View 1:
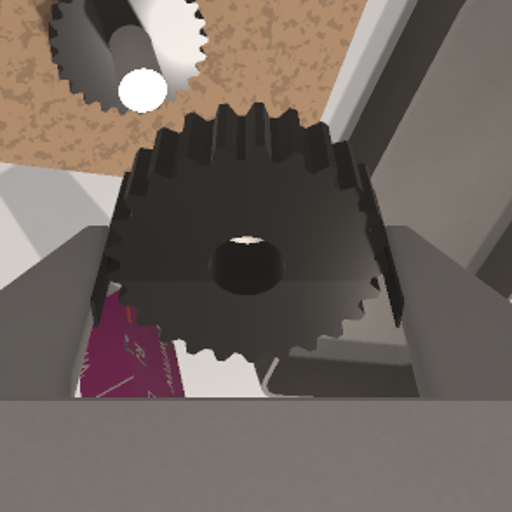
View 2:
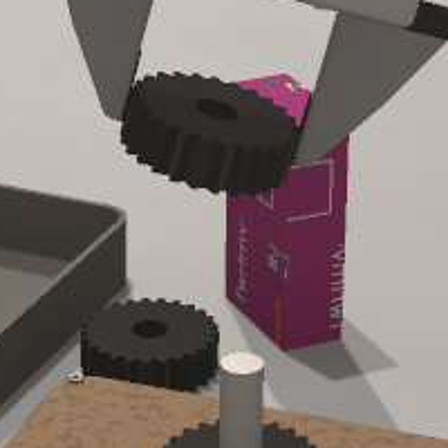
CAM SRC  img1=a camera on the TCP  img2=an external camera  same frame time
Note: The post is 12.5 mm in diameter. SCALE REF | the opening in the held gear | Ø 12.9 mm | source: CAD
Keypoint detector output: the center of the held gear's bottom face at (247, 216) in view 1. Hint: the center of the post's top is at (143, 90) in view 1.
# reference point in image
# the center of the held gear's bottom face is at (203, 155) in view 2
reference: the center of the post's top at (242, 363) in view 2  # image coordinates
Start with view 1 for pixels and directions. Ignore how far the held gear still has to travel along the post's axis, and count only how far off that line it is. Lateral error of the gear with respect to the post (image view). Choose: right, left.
Right

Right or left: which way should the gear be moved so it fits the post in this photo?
left

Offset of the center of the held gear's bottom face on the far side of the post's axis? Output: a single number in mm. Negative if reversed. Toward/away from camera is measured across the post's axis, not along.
-1.9

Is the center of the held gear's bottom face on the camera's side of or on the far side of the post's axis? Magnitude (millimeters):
1.9 mm to the camera's side

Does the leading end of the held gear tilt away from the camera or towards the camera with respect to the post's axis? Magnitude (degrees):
3.5° away
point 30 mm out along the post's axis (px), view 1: (158, 147)
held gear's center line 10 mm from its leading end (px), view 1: (246, 251)
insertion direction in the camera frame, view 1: [-0.24, -0.54, 0.80]
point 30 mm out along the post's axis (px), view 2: (244, 268)
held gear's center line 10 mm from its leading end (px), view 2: (212, 122)
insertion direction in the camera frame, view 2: [-0.02, 0.94, 0.35]
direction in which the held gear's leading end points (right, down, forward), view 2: [-0.26, 0.90, 0.34]
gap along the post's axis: 66.1 mm
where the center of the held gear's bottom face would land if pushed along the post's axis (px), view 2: (200, 370)
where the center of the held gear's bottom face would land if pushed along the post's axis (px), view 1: (185, 69)

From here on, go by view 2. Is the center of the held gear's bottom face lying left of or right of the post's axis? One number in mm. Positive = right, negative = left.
-11.8

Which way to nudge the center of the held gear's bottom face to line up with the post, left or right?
right
